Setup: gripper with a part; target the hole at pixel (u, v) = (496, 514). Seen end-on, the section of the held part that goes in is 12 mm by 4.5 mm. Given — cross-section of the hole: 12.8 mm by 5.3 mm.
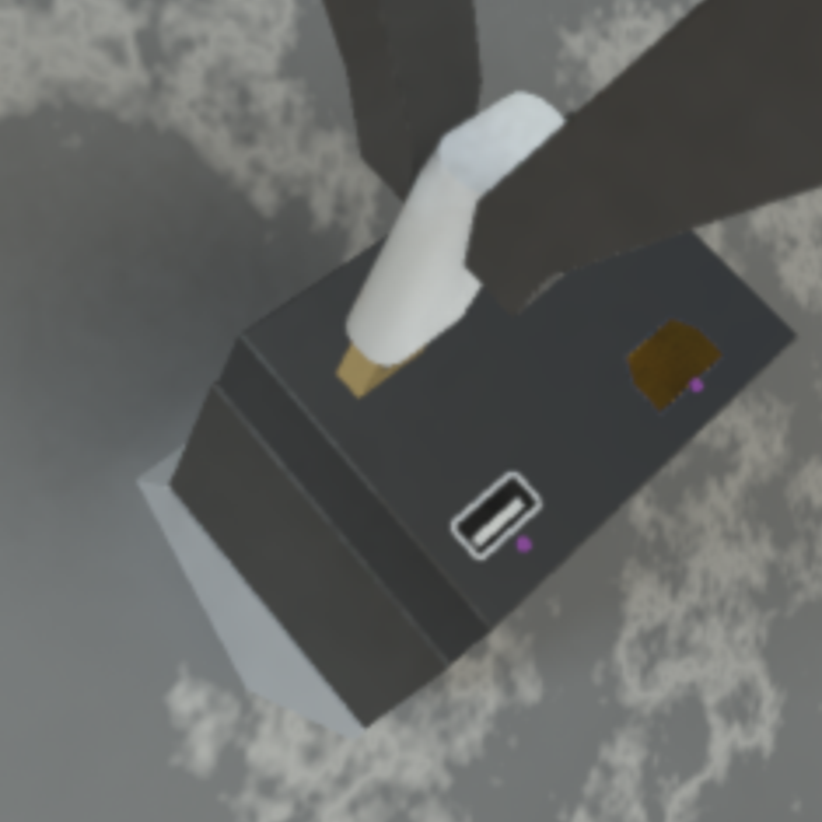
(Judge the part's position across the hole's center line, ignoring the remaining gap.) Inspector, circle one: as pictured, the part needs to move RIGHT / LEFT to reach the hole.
Right
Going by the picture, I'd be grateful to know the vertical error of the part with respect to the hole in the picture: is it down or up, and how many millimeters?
Up, 12 mm
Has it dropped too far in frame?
No
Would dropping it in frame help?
Yes
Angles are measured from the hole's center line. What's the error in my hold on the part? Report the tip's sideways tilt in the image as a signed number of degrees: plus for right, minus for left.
2°
